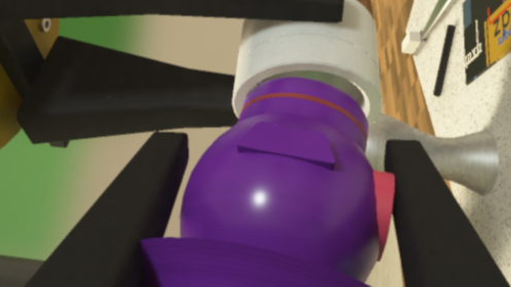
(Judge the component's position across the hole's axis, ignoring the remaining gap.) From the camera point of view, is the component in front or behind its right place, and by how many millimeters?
In front, 8.2 mm
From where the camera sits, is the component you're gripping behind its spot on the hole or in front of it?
In front
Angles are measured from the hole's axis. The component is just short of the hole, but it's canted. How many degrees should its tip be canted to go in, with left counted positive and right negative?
+10°
